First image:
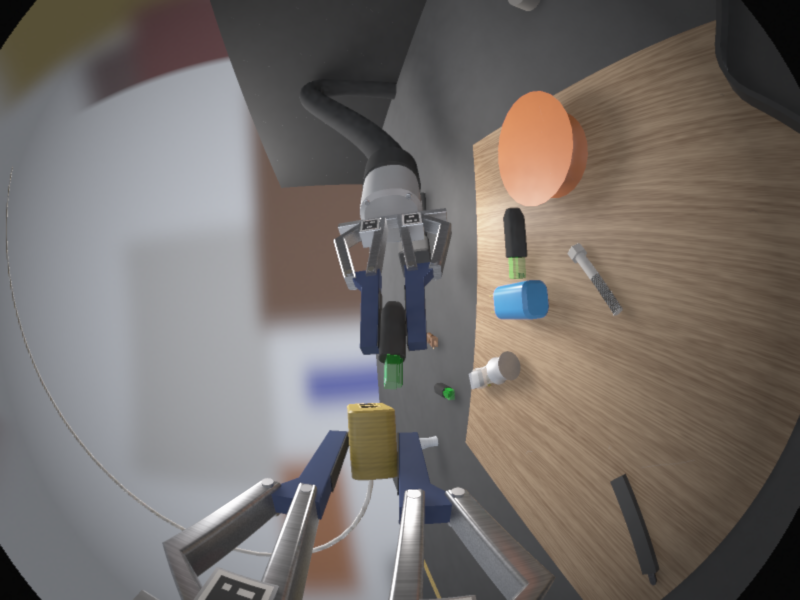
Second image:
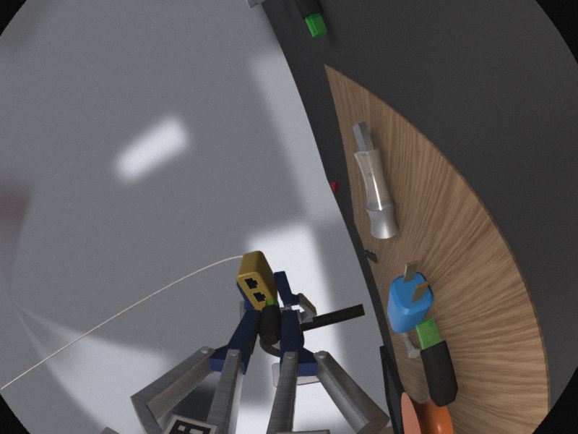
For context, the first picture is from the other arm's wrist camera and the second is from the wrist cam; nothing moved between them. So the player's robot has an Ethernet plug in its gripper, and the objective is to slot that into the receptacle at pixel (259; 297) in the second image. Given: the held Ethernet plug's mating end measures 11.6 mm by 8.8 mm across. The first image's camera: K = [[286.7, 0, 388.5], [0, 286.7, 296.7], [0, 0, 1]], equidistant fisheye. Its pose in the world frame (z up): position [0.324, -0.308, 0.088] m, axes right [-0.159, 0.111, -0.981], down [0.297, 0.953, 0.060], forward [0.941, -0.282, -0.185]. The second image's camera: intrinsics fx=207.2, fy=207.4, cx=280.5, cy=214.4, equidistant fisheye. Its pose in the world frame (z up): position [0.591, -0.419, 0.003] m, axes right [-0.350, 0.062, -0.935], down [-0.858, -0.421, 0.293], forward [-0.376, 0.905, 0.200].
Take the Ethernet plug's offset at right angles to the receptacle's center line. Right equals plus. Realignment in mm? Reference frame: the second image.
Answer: -11.7 mm

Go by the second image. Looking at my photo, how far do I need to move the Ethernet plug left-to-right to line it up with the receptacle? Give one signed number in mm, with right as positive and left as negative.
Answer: -11.7 mm

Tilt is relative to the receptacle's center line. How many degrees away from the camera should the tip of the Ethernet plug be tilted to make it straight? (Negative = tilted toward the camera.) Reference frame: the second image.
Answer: -20.6°

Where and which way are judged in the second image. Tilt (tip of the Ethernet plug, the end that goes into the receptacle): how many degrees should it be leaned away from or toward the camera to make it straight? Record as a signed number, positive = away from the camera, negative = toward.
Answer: -20.6°

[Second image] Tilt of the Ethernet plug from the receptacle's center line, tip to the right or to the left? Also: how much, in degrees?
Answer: 1.5° right

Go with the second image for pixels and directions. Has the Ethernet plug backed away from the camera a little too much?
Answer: No

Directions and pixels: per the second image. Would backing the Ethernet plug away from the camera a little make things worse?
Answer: No
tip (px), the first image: [391, 385]
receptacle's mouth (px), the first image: [367, 406]
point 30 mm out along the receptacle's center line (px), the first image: [365, 348]
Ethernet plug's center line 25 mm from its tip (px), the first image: [392, 342]
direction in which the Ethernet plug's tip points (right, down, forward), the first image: [-0.03, 0.80, -0.60]
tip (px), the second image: [272, 303]
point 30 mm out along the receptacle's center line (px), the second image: [255, 324]
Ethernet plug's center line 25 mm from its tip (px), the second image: [271, 319]
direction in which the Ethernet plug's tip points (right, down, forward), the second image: [0.00, -0.05, 1.00]
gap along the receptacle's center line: 10.3 mm
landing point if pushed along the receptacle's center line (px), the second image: [272, 295]
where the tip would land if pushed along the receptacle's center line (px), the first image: [392, 405]

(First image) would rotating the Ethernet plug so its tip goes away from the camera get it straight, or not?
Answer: yes
